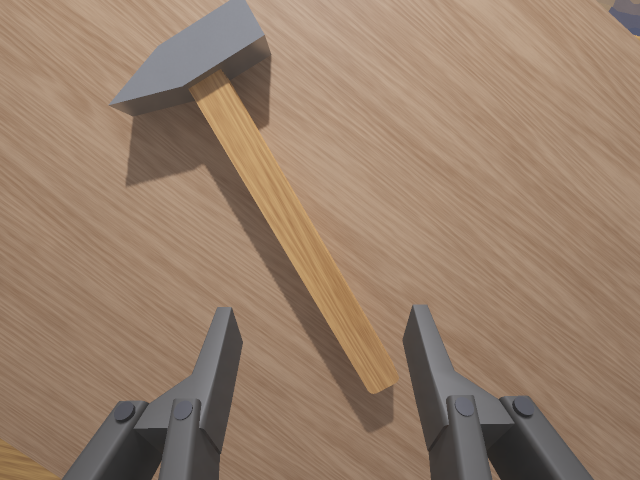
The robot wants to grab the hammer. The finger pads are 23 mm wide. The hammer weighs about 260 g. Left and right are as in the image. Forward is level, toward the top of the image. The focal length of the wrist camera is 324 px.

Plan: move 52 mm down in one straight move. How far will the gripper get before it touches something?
All the way

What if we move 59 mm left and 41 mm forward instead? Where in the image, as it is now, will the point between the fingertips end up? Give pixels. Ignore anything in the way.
[152, 212]
